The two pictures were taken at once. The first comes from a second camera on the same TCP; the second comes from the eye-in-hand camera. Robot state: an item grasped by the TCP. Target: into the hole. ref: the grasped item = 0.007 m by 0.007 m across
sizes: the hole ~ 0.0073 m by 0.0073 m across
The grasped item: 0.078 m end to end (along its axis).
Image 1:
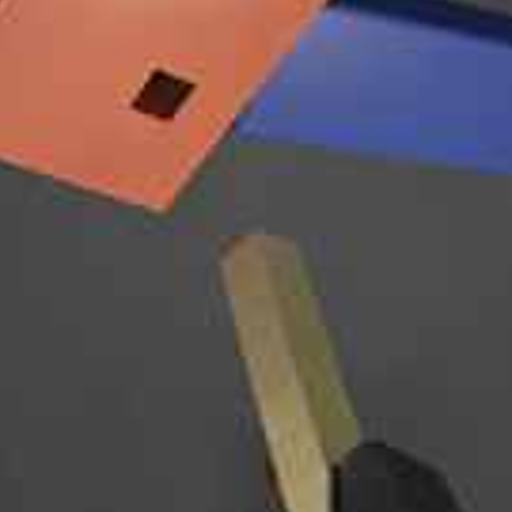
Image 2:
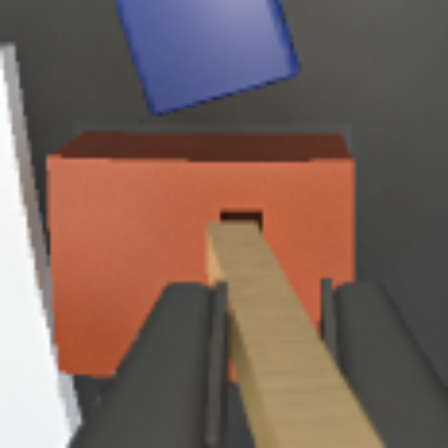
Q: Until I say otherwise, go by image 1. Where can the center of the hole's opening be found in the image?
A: (163,97)

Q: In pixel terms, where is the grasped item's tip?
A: (258,253)

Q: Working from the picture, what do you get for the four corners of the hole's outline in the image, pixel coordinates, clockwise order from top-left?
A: (156,69), (197,86), (170,123), (129,107)

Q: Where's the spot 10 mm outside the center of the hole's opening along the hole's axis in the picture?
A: (180,140)

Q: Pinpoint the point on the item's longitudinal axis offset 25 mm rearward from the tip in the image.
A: (312,430)

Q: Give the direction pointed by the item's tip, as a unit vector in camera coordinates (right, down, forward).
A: [-0.29, -0.66, 0.69]

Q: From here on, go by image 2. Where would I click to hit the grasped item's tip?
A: (230,245)

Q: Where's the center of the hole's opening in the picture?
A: (240,231)

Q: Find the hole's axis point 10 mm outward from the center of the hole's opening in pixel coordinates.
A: (238,246)

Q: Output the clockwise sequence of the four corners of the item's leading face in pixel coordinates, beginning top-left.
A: (205,222), (255,221), (255,267), (206,269)

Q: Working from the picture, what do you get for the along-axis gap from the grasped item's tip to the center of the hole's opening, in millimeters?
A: 30.2 mm

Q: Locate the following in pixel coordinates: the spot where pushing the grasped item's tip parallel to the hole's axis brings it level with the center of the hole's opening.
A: (239,200)

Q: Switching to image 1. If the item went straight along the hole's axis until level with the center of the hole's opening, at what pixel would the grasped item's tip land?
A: (194,108)

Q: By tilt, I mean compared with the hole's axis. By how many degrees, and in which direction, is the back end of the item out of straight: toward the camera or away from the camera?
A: 5°, away from the camera

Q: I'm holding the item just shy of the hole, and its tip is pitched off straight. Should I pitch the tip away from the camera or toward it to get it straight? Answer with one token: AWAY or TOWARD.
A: AWAY

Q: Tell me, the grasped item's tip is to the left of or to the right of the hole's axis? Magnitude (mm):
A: right, 3.7 mm

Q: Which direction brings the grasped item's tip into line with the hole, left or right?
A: left

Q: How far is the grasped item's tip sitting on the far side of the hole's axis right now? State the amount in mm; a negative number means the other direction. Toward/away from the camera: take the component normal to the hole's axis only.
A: 4.3

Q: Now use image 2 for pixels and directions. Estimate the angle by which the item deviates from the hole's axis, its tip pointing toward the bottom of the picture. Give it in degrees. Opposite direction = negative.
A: 0
